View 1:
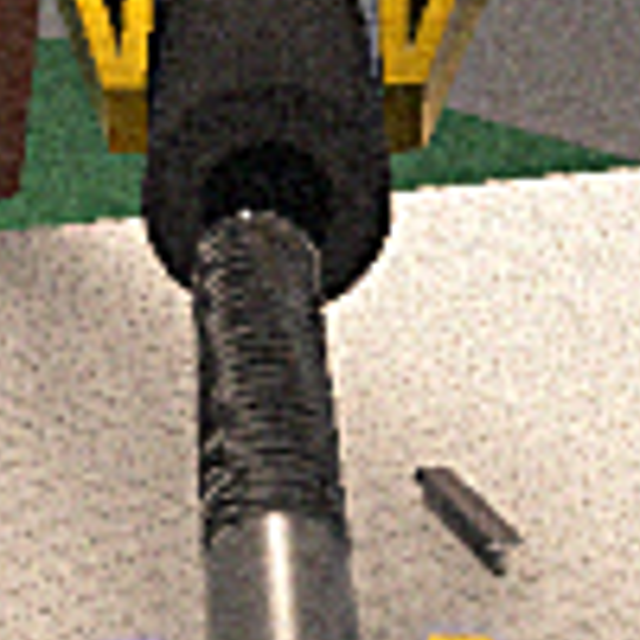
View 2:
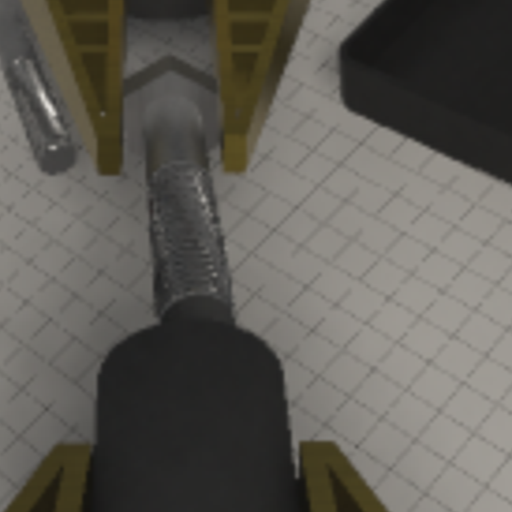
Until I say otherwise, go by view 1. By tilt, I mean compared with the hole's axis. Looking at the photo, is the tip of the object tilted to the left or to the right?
To the left.
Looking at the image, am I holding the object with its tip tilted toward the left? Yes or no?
Yes
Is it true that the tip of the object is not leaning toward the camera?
No
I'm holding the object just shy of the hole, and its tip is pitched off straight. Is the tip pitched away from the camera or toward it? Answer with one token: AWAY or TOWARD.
TOWARD
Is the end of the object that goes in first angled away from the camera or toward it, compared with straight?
toward
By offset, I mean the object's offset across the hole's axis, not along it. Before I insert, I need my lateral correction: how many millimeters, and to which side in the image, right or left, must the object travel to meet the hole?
1.3 mm, right
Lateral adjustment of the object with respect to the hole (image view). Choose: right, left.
Right
